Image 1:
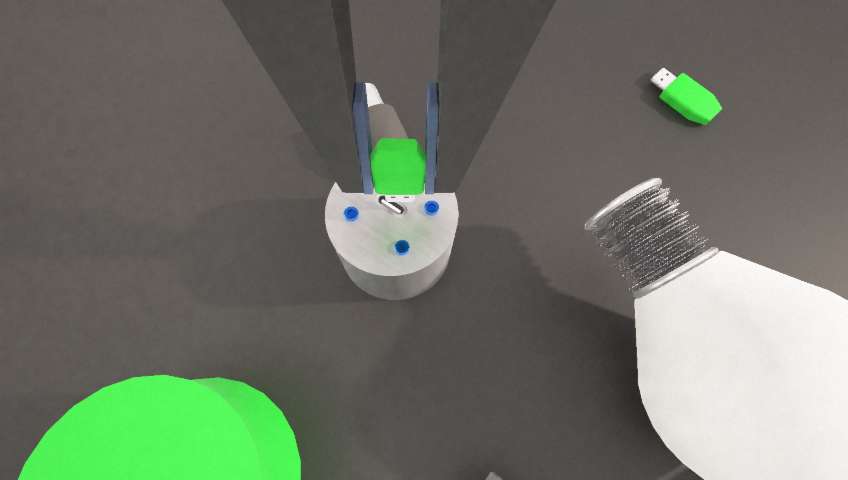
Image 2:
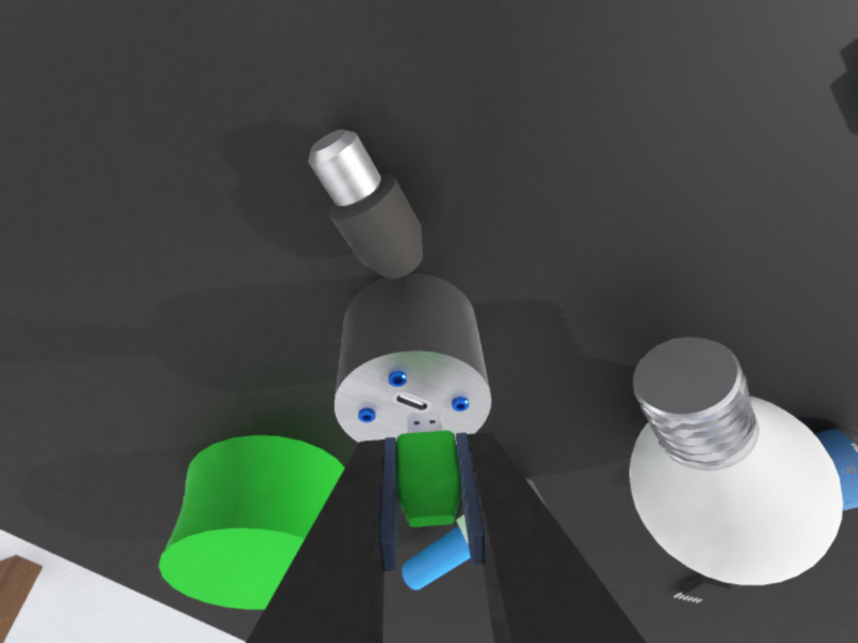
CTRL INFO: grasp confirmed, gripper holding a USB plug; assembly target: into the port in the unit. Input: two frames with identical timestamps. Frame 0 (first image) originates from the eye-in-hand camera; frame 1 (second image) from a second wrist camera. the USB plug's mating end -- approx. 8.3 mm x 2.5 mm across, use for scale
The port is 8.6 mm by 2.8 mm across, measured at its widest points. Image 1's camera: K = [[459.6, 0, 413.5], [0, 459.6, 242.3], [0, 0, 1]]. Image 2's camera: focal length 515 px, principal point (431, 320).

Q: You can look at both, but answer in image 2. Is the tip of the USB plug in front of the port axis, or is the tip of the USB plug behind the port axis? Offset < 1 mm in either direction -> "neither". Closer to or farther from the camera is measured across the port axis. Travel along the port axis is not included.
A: neither
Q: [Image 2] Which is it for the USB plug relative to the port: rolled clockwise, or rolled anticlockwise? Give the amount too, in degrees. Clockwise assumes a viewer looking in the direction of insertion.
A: 35 degrees anticlockwise
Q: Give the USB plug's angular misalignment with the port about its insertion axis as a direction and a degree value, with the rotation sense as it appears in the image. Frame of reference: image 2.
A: anticlockwise 35 deg
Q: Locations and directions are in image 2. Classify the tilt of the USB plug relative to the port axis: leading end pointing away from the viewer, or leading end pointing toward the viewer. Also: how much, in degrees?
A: 1 degree away
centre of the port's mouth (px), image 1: (390, 204)
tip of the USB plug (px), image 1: (400, 198)
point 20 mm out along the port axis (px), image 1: (387, 172)
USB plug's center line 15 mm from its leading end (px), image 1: (398, 172)
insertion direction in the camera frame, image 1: [0.00, 0.33, 0.94]
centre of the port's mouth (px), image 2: (411, 402)
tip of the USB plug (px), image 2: (424, 415)
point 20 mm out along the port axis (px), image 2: (414, 472)
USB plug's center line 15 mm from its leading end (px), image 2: (427, 467)
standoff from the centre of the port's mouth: 4 mm
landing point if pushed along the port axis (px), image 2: (423, 401)
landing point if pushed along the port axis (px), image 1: (400, 204)
